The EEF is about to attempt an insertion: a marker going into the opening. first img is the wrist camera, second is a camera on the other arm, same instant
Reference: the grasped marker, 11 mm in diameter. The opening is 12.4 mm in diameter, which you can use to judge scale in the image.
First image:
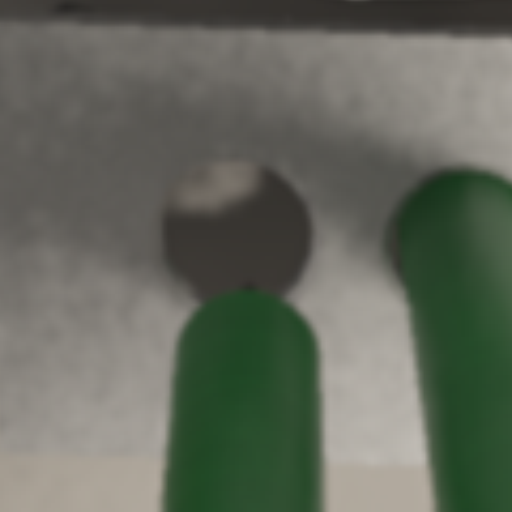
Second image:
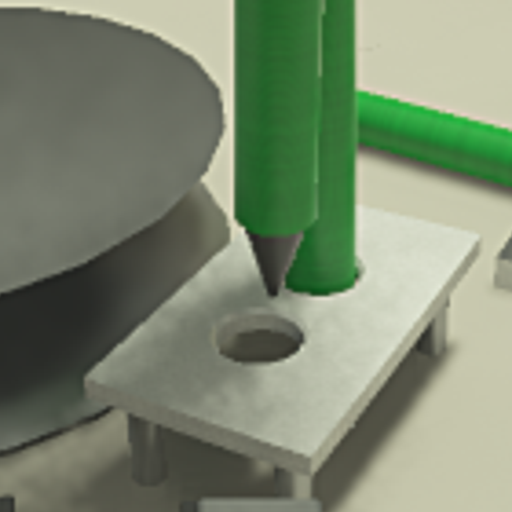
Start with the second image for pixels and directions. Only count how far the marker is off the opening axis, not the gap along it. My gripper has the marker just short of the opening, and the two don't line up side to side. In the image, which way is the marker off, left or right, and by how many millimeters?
Right, 2.0 mm
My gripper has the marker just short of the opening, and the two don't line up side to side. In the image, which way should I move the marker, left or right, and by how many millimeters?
Left, 2.0 mm
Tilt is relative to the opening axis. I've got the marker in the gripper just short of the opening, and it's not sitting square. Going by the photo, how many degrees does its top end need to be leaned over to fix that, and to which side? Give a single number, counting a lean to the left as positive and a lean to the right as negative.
2°
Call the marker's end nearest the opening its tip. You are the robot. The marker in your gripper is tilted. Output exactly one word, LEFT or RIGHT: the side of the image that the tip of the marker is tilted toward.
LEFT
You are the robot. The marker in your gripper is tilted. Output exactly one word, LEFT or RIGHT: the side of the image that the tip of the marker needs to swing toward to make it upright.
RIGHT
